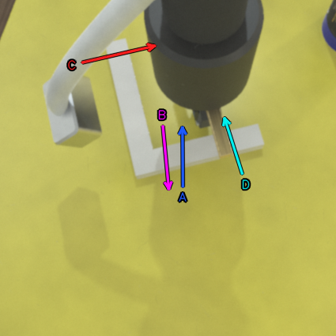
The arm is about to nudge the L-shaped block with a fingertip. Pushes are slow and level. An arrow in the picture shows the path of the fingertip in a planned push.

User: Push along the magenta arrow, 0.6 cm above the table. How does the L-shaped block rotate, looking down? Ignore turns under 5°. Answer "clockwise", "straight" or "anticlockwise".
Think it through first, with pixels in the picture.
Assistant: The push goes from [162, 126] to [168, 188].
In the picture, it goes mostly down.
The center of mass is at [163, 124].
The push's line passes through the center of mass.
Pushing down, through the center of mass, slides it with almost no turn.
Answer: straight
